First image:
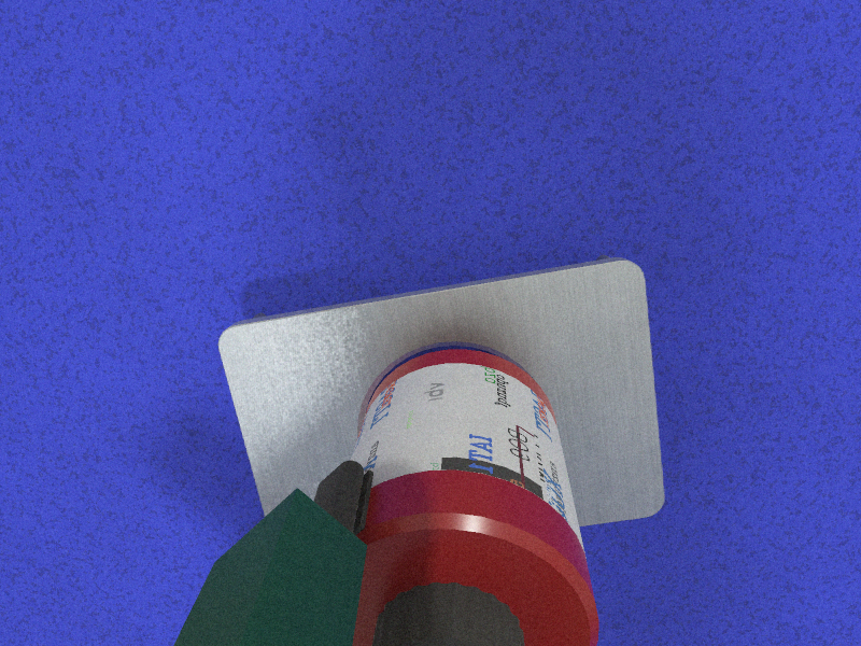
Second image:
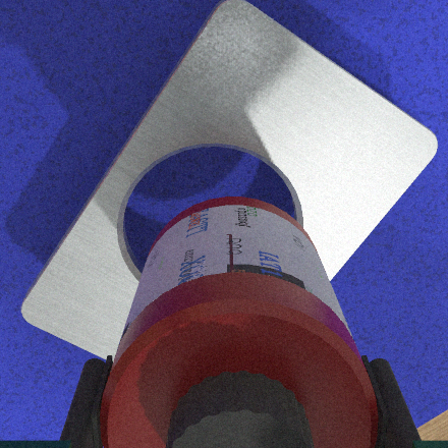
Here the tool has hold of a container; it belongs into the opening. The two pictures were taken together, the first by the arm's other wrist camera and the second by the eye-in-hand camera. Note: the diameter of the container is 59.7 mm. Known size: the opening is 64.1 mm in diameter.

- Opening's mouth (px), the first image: [454, 435]
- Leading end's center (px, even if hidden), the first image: [459, 432]
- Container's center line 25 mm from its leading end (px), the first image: [457, 483]
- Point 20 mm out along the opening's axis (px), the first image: [455, 462]
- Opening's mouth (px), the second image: [211, 230]
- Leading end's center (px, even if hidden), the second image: [233, 279]
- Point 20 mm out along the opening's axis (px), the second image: [214, 260]
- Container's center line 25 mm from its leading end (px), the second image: [234, 316]
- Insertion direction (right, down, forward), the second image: [-0.07, -0.34, 0.94]
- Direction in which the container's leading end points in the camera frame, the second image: [0.01, -0.21, 0.98]
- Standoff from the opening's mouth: 19.3 mm
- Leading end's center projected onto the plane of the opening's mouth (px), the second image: [228, 249]
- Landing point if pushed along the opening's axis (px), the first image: [458, 408]
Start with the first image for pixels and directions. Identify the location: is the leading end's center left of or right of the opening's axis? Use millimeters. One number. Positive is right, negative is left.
+1.8
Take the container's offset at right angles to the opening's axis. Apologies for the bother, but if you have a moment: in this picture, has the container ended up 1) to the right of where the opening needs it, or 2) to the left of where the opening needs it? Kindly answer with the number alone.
1
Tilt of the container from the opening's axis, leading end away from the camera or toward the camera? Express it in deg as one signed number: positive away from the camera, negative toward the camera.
-9
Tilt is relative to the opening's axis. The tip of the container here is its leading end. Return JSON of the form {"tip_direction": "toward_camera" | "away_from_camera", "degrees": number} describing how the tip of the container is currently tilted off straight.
{"tip_direction": "toward_camera", "degrees": 9}
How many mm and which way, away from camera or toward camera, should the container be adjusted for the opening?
10.0 mm away from the camera.
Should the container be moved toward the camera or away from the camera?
away from the camera
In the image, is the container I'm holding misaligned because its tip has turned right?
Yes
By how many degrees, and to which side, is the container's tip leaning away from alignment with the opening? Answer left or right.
3 degrees, right
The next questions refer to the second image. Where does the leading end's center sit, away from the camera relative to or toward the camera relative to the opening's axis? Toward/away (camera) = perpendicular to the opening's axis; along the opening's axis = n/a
Away
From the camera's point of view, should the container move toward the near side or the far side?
Toward the near side.
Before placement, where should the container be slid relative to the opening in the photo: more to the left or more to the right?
It should be slid more to the left.
